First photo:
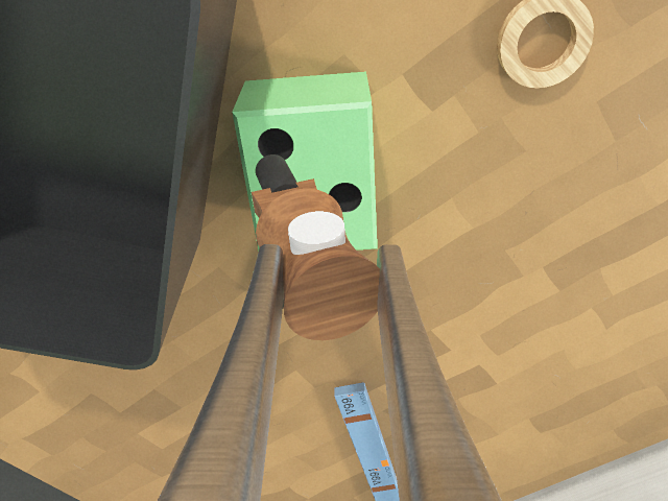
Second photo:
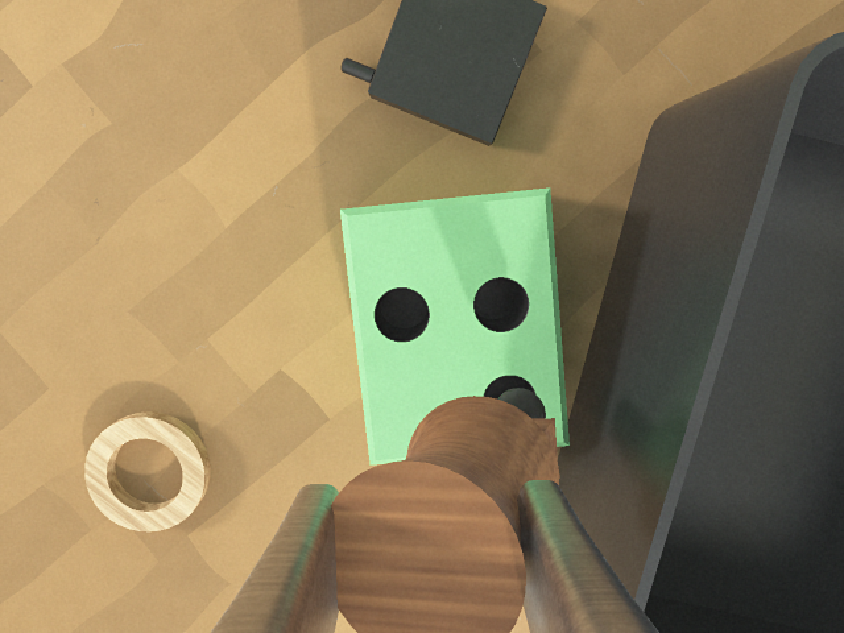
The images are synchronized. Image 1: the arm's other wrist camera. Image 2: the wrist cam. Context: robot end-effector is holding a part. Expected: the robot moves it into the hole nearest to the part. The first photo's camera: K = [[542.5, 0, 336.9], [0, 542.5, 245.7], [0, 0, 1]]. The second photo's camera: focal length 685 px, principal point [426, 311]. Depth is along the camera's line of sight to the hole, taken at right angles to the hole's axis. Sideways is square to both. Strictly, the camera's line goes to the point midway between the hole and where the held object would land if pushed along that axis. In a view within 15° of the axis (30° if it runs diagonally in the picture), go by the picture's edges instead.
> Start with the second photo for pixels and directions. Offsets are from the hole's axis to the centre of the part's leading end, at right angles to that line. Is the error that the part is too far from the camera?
No
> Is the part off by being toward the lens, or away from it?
Toward the lens, 1.6 mm.
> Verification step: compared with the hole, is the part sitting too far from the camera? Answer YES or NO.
NO
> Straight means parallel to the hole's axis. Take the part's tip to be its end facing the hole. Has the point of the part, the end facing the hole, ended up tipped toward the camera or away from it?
Away from it
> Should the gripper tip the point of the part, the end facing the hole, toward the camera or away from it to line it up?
Toward the camera
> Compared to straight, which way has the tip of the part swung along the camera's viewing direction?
Away from the camera
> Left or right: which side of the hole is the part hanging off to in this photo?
right
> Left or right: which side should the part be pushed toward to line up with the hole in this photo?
left
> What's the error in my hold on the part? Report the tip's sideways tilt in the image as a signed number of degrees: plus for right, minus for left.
15.5°
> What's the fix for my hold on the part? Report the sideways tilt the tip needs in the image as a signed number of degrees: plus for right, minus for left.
-15.5°
